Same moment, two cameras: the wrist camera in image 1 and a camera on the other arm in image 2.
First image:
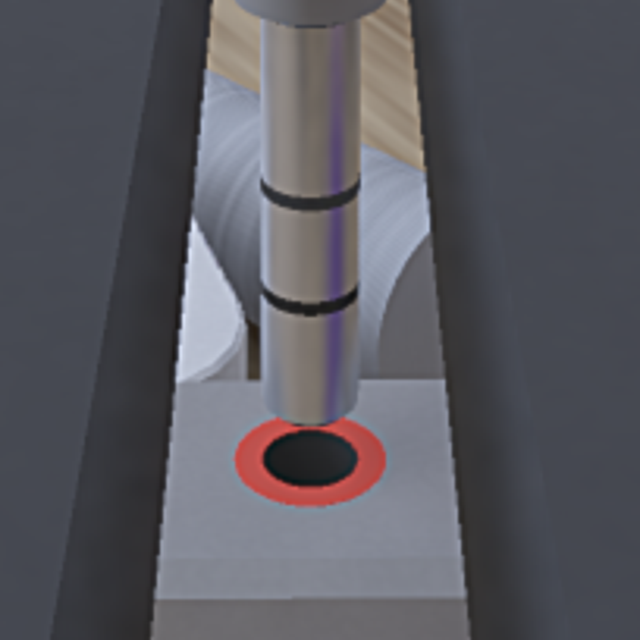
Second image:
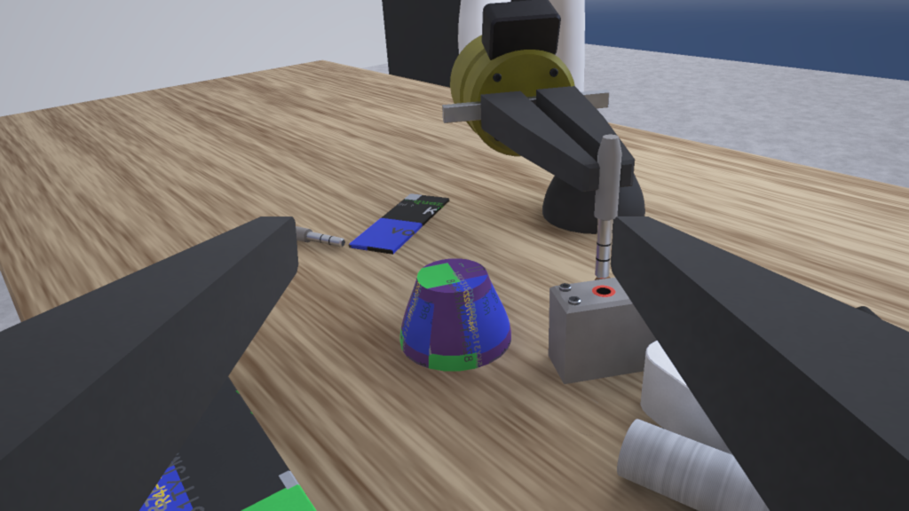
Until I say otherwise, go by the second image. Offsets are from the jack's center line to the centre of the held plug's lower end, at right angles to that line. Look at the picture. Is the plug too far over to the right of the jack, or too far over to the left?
left
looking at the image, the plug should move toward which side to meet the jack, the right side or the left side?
the right side
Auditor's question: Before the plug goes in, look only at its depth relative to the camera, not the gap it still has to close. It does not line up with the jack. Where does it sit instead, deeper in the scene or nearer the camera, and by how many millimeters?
Deeper in the scene, 2.8 mm
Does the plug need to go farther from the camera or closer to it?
Closer to the camera, by 2.8 mm.
